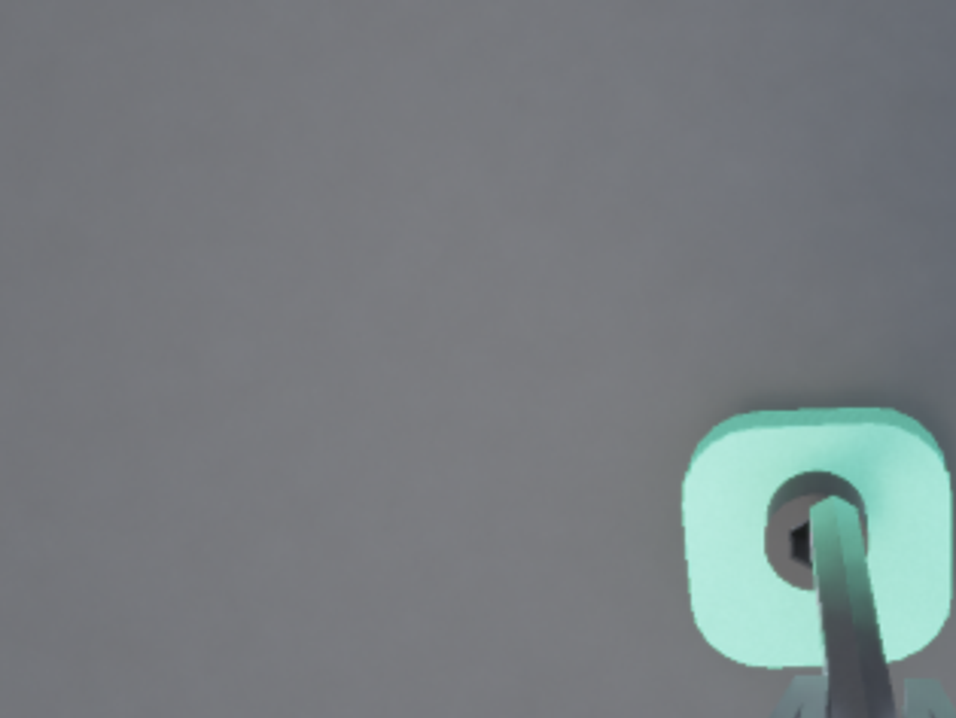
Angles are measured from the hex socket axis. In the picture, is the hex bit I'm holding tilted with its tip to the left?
Yes
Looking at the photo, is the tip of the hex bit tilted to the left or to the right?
To the left.
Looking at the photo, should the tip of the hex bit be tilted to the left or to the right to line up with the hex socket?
To the right.
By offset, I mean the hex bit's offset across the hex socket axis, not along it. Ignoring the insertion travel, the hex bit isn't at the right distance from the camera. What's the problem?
It's too close to the camera.
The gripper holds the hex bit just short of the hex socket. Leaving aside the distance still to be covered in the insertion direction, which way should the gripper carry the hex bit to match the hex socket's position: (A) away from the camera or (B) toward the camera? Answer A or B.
A
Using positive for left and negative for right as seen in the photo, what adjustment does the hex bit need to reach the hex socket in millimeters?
+2.2 mm
